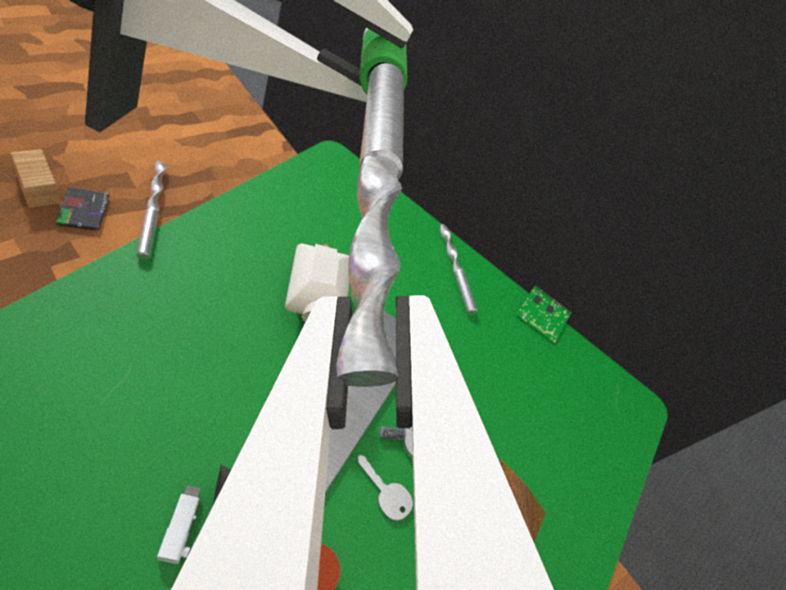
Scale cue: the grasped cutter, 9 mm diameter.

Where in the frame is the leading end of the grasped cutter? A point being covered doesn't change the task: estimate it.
(386, 79)
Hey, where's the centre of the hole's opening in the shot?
(383, 79)
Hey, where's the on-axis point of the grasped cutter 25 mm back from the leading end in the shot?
(383, 128)
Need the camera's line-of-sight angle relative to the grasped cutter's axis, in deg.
25 deg
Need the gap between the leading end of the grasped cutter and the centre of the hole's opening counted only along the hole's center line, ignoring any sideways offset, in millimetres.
10 mm
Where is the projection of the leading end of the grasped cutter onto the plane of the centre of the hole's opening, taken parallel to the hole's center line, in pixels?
(387, 63)
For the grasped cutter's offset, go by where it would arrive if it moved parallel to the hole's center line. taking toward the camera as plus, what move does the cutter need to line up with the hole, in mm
-5 mm
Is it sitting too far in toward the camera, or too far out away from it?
Too far in toward the camera
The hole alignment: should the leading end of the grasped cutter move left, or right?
Left
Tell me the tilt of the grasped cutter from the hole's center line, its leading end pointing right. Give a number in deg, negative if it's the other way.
+1
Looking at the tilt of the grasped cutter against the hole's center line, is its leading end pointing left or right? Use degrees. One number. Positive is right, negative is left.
+1
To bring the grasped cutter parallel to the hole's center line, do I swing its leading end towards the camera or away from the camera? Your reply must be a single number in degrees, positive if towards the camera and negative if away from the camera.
0
